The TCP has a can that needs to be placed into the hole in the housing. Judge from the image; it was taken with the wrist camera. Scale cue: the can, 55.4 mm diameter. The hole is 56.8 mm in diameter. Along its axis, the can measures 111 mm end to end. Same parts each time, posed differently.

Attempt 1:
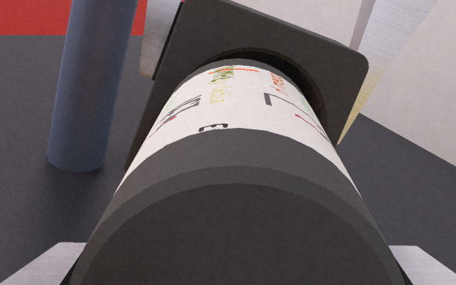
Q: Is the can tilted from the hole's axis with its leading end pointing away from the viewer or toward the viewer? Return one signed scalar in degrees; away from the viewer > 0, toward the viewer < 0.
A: +0.7
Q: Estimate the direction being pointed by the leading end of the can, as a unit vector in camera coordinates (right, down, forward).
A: [0.02, -0.16, 0.99]

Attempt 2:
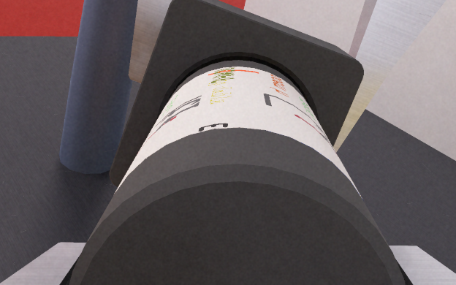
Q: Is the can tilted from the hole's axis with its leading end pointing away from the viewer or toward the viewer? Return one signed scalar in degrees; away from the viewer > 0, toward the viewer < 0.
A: +0.3
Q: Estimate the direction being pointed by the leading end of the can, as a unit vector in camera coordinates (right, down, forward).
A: [0.02, -0.16, 0.99]
